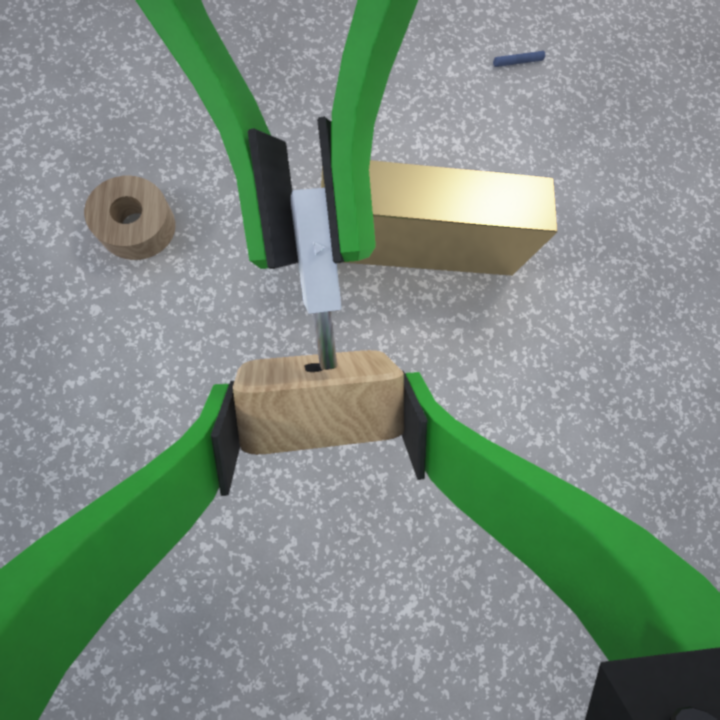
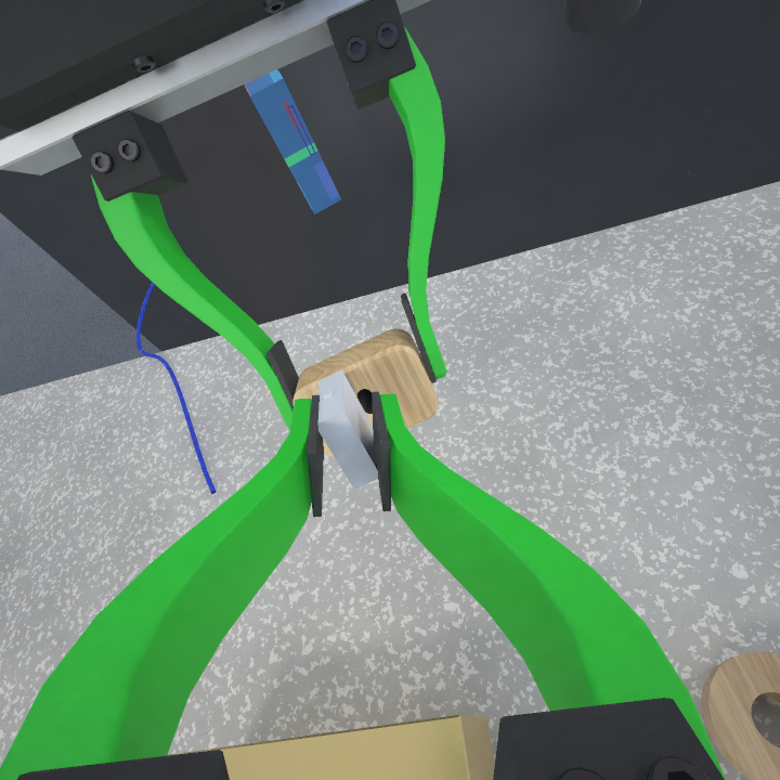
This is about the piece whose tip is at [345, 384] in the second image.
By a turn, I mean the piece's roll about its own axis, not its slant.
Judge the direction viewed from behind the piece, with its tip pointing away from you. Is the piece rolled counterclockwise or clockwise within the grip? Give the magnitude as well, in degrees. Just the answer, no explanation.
24° counterclockwise
